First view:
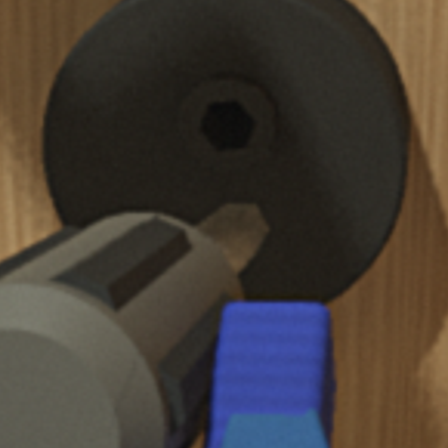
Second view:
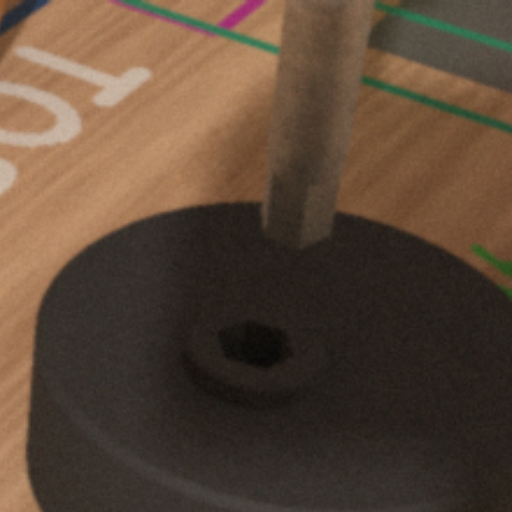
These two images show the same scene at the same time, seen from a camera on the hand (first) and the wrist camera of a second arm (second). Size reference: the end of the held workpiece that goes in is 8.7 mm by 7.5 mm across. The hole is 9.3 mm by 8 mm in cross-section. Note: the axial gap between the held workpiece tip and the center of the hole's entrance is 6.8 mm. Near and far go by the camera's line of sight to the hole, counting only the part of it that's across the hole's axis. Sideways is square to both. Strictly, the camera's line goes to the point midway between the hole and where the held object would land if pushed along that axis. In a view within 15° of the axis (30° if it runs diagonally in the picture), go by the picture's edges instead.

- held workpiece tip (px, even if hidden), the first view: (242, 226)
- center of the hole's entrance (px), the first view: (227, 125)
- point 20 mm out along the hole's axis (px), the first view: (204, 168)
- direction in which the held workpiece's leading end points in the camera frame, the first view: [0.10, -0.13, 0.99]
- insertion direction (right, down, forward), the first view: [0.08, -0.34, 0.94]
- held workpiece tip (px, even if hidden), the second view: (295, 225)
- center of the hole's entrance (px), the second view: (255, 344)
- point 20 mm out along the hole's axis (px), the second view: (286, 186)
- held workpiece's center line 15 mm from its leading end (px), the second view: (311, 122)
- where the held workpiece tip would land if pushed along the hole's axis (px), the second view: (285, 275)
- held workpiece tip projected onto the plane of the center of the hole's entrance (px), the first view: (248, 210)
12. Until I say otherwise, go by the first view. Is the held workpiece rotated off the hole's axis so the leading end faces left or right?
right
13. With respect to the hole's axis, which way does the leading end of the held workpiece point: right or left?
right
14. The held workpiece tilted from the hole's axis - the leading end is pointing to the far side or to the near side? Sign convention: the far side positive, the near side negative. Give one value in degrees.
10
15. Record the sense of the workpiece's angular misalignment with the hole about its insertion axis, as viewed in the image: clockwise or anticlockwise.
clockwise
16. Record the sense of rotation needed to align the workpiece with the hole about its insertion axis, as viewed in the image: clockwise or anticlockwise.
anticlockwise
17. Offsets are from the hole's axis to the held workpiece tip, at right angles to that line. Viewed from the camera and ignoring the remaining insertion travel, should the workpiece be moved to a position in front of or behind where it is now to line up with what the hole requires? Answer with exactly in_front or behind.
in_front
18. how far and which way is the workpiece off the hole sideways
8.8 mm right
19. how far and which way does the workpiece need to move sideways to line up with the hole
8.8 mm left
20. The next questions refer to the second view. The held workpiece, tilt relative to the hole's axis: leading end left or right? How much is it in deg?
2° right
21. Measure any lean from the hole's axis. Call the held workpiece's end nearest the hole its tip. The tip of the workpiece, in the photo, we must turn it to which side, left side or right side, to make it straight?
left
